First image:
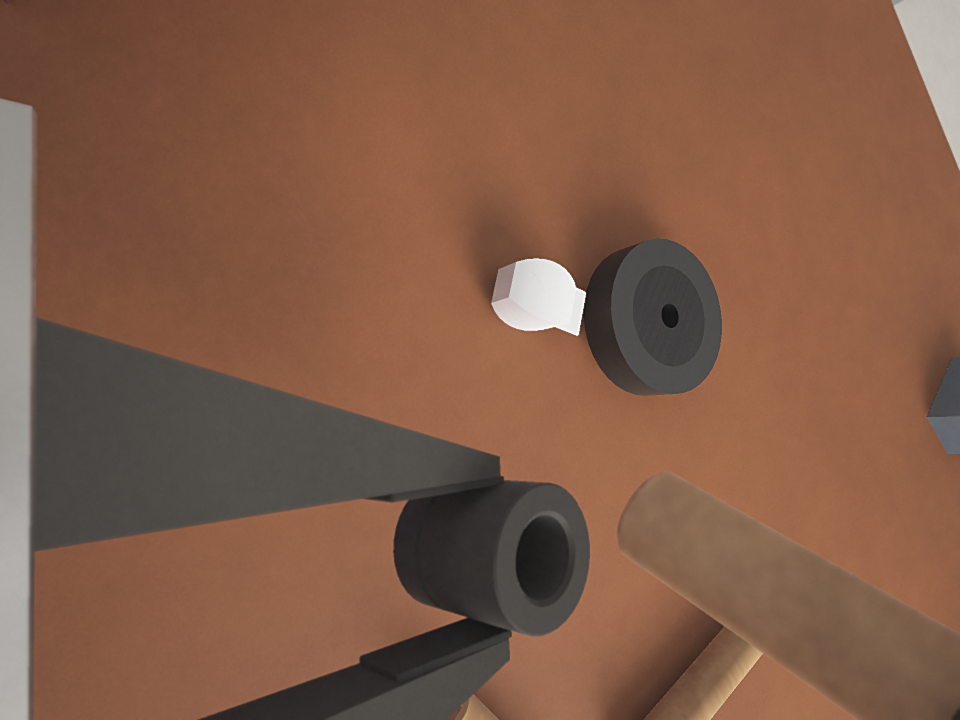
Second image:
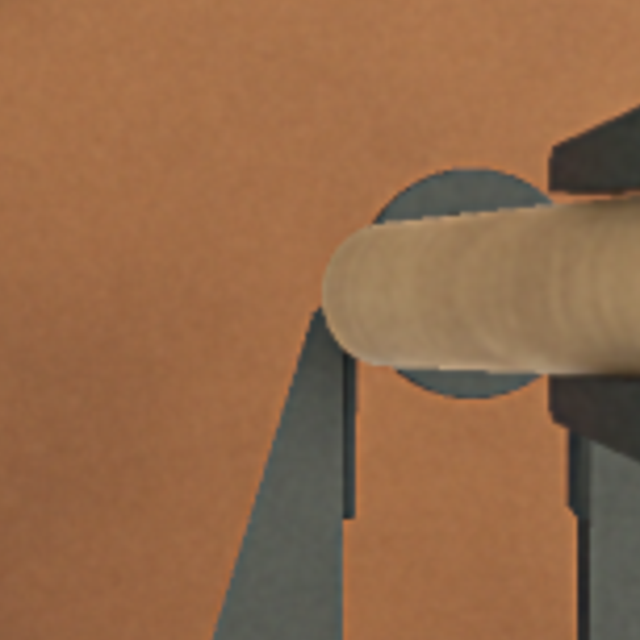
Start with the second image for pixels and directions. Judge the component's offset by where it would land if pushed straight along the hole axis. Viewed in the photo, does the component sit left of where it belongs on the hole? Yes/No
Yes

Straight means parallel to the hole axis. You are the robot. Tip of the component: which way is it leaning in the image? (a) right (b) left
b

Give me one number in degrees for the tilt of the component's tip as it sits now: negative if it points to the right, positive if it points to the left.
+26°

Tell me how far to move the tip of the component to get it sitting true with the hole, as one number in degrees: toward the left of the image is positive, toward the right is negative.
-26°

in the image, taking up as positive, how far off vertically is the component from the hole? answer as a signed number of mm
-1 mm

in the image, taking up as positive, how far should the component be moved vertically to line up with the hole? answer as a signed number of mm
+1 mm
